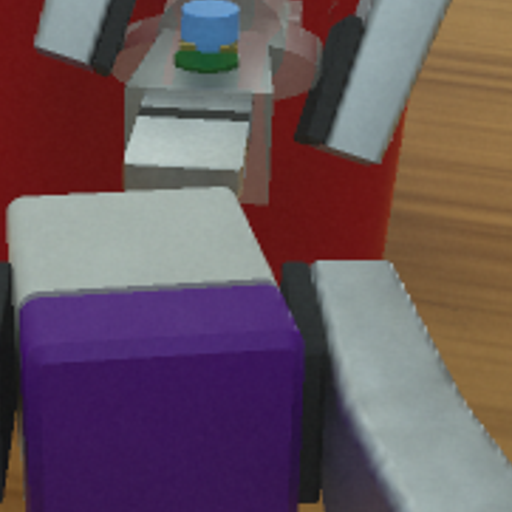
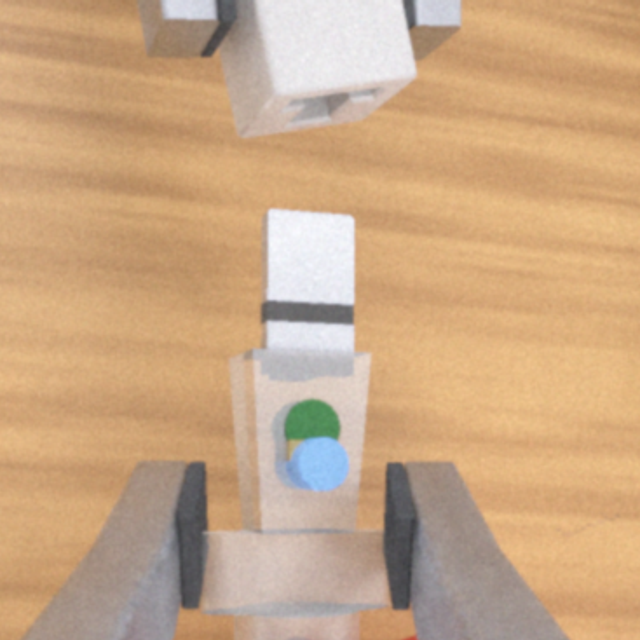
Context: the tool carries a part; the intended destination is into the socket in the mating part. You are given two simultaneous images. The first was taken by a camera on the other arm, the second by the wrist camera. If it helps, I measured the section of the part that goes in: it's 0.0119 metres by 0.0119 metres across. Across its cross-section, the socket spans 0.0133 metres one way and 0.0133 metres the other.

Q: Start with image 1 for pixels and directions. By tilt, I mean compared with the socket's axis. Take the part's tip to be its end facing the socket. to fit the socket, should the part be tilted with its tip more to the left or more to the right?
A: right
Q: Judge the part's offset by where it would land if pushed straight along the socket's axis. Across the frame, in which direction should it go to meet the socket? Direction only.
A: left
